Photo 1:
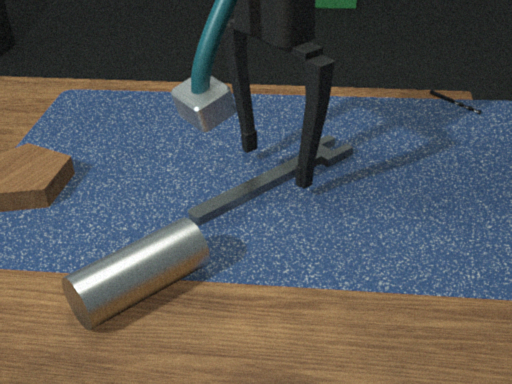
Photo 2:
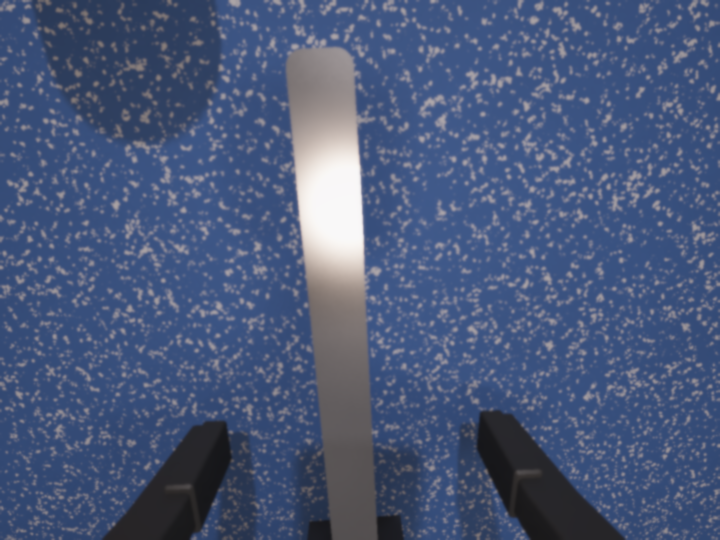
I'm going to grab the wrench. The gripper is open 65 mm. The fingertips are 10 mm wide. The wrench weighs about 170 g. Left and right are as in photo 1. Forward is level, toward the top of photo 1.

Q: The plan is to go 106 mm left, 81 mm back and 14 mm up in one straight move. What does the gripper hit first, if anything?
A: The solid steel rod
